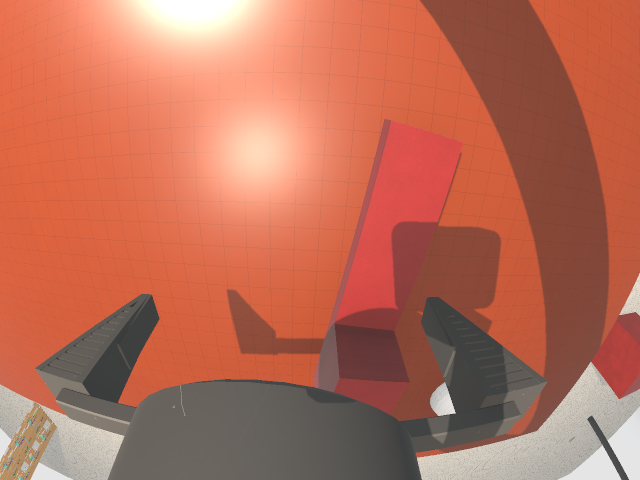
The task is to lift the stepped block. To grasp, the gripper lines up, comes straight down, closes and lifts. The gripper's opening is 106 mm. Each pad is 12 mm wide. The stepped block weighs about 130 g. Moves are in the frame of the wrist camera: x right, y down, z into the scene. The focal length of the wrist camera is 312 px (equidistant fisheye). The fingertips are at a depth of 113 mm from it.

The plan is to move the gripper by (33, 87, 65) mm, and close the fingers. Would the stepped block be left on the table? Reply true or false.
true

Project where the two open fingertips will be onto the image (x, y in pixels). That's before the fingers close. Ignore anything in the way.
(268, 416) and (429, 409)

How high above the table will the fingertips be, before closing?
30 mm

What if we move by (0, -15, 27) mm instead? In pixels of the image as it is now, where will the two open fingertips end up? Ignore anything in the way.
(182, 264) and (405, 265)

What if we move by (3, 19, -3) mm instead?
(164, 354) and (431, 357)

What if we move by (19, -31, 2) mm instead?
(198, 230) and (468, 231)

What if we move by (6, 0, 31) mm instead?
(196, 295) and (413, 295)

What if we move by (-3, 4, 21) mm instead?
(172, 306) and (402, 309)

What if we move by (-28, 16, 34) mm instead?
(145, 320) and (345, 329)

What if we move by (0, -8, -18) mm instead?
(131, 294) and (441, 298)
